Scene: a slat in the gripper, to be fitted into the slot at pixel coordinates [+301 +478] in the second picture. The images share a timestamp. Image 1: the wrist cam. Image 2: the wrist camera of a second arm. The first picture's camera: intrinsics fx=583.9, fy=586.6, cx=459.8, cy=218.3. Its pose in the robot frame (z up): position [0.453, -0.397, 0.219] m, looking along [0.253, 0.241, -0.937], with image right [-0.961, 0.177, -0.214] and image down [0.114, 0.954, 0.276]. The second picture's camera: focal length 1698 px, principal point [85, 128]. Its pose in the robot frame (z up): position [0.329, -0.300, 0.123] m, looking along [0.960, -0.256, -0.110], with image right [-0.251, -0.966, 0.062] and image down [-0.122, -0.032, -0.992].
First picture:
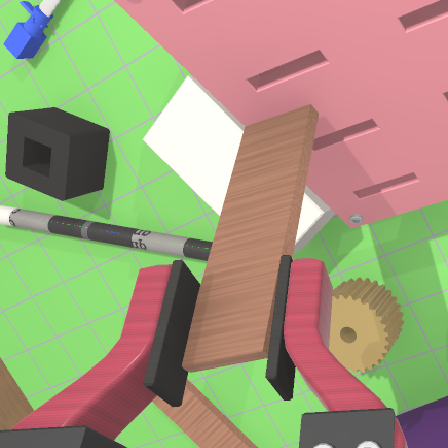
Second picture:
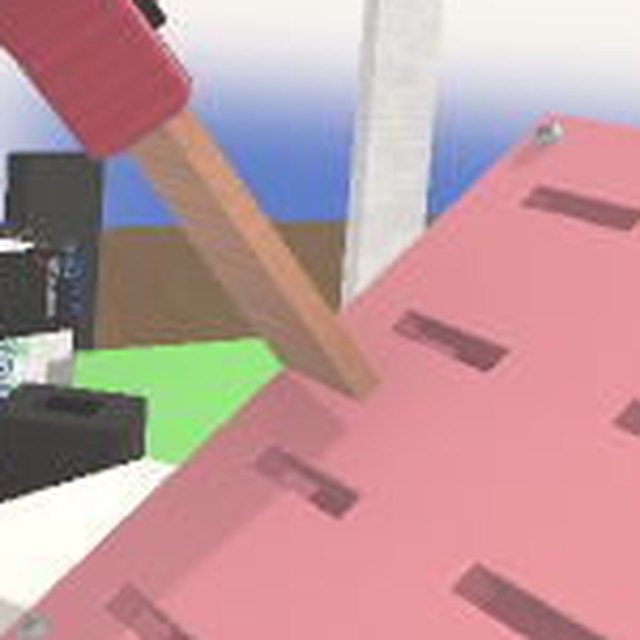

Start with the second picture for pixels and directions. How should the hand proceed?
Tilt the slat's tail end 3° to the near side, pivoting on its leading end. Move the slat 11 mm left and 14 mm to the near side. Then push it straight in.
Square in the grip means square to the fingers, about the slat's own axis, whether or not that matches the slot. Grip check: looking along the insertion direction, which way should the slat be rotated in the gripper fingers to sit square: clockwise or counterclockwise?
Clockwise
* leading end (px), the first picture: [281, 119]
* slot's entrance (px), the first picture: [342, 135]
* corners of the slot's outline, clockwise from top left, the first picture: [305, 142], [371, 119], [379, 128], [313, 151]
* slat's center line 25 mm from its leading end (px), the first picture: [265, 188]
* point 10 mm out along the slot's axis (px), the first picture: [339, 161]
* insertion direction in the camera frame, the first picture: [-0.05, -0.81, 0.58]
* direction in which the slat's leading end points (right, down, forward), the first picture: [-0.01, -0.82, 0.58]
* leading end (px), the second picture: [329, 374]
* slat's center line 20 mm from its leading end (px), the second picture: [252, 265]
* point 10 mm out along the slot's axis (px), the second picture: [262, 424]
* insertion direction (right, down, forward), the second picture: [0.55, 0.76, 0.35]
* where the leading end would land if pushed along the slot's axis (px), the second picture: [334, 381]
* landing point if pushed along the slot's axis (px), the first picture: [282, 115]
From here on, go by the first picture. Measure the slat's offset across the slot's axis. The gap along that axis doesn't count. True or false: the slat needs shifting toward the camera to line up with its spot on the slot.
False
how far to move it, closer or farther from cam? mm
farther, 4 mm
